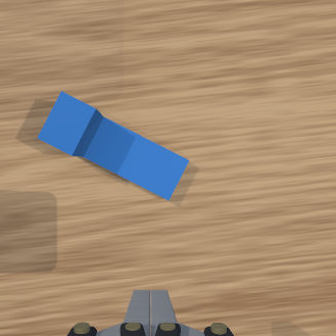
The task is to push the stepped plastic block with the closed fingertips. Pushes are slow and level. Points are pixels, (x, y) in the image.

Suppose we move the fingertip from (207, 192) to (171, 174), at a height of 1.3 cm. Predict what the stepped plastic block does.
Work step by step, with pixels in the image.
In the image, it goes mostly left.
The center of mass is at (103, 141).
The push's line passes through the center of mass.
Pushing left, through the center of mass, slides it with almost no turn.
Answer: It slides along with almost no turn.
